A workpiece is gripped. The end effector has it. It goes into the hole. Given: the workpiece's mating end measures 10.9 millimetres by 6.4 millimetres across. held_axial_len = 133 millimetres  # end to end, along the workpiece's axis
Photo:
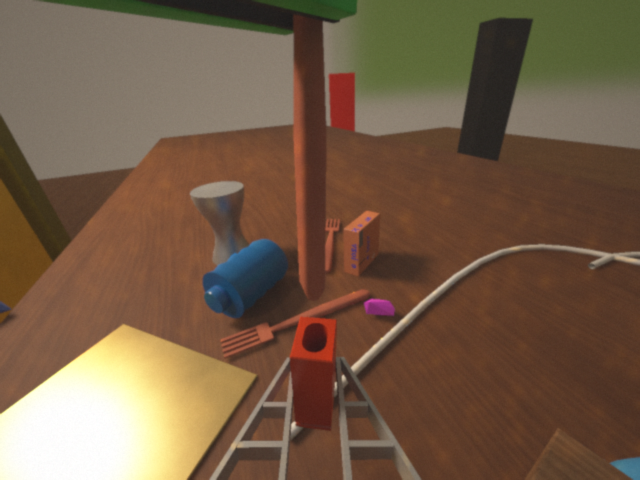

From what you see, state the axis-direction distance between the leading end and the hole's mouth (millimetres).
17

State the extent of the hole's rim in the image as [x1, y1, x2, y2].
[301, 322, 328, 352]

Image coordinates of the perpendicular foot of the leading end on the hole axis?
(314, 296)

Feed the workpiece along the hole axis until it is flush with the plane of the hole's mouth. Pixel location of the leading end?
(313, 333)

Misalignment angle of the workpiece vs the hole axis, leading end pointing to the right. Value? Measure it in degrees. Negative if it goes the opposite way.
0

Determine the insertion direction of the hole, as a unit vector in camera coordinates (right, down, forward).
[0.00, 0.88, 0.48]

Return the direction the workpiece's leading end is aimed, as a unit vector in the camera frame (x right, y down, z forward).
[0.00, 0.90, 0.44]

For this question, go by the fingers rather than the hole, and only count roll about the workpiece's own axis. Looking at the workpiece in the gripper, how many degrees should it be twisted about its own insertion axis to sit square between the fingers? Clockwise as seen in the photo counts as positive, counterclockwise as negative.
-22°

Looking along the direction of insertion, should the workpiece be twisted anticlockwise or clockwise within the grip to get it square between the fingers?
anticlockwise

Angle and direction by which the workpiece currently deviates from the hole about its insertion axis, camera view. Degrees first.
26° counterclockwise

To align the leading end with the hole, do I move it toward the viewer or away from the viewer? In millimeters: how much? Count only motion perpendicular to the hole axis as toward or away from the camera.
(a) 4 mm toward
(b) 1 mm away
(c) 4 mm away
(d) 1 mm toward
d

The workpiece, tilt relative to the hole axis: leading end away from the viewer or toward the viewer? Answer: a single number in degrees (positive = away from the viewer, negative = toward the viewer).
-3

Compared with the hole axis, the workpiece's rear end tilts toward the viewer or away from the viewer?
Away

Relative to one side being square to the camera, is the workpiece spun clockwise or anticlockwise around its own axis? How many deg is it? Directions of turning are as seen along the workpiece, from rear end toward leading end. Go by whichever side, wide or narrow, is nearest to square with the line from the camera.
17° anticlockwise

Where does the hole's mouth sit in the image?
(315, 336)

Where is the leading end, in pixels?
(312, 294)
